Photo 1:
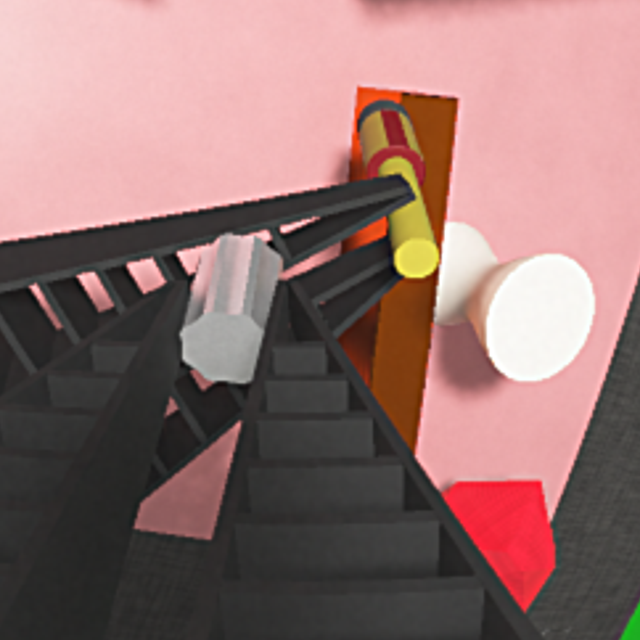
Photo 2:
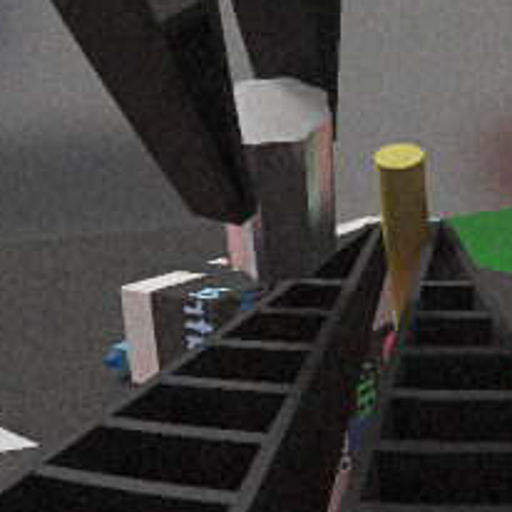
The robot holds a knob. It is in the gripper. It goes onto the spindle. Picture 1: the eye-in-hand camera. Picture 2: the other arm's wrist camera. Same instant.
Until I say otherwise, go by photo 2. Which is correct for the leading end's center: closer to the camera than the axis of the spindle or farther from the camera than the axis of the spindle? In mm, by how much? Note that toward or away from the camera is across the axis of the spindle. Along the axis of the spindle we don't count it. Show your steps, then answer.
Photo 2: leading end at x=281, y=246, spindle at x=398, y=155
Photo 1: leading end at x=241, y=268, spindle at x=416, y=258
Let g be the gap along the axis, d the offset away from photo 2's camera, and s the offset to the right in photo 2
s ≈ -20.4 mm
In photo 2 it looks -11.7 mm out along the axis: 0.87 g + 0.49 d + 0.04 s = -11.7
In photo 1 it looks -32.5 mm across the axis (right is positive): 0.91 d + 0.41 s = -32.5
Solving: g = 2.4 mm, d = -26.5 mm
Answer: Closer, 26.5 mm
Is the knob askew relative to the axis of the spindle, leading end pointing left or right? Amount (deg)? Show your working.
Leading end at x=281, y=246
20 mm back along its center line: x=271, y=132
If it were straight, that would be at x=259, y=123
The difference has a component of 12.1 px right
At about 7.42 px/mm, that's 12.1 / 7.42 = 1.6 mm
Its rear end leans asin(1.6 / 20) = 5° that way, so its leading end points left
Answer: Left, 5°
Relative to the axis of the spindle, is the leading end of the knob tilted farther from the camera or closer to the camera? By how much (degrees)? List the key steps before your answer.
If it were straight, the knob would be seen about 56° from end-on
It's seen about 49° from end-on
Its rear end leans 56 - 49 = 7° closer to the camera, so its leading end points farther from the camera
Answer: Farther, 7°
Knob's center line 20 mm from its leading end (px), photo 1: x=229, y=335
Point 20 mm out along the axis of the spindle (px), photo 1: x=429, y=310
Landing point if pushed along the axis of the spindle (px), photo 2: x=284, y=258
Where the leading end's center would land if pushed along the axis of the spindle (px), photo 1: x=242, y=262
